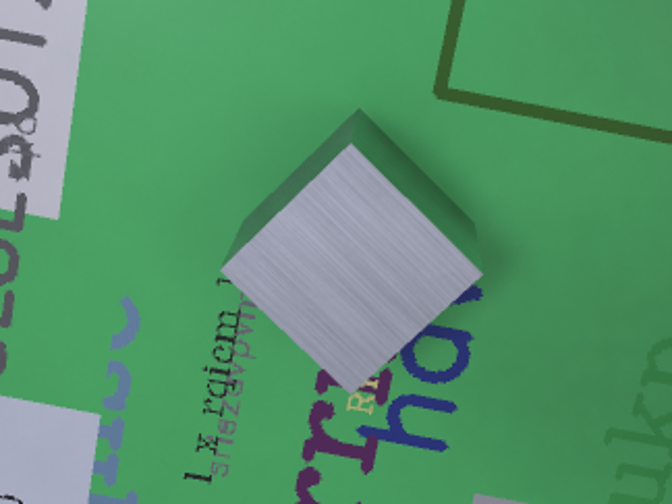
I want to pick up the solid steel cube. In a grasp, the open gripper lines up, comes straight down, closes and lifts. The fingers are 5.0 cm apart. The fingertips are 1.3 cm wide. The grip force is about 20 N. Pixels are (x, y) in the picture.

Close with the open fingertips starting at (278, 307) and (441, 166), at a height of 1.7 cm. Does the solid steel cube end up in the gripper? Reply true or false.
true
